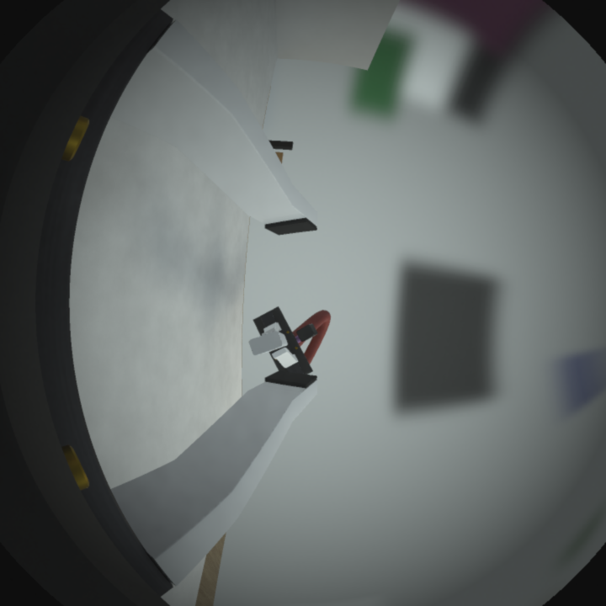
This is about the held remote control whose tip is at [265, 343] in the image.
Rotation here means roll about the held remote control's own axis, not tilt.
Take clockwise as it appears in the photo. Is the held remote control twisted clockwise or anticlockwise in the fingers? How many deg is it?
7.7 deg clockwise

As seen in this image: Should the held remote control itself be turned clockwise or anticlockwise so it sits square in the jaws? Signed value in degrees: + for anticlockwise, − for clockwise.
7.7

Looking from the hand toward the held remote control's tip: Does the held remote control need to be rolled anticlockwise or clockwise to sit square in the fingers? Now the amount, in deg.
7.7 deg clockwise

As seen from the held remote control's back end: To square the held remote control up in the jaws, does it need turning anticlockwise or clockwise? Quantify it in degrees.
7.7 deg clockwise
